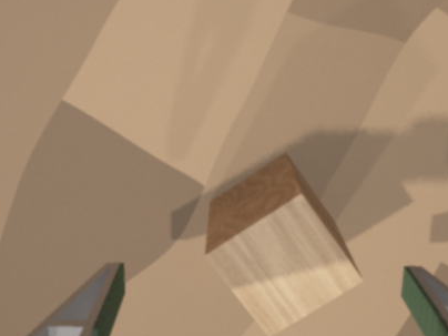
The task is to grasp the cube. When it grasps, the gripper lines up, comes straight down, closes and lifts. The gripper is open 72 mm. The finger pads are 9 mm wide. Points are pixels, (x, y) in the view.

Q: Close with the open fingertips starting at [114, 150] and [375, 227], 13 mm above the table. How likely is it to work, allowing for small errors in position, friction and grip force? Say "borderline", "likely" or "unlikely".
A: unlikely
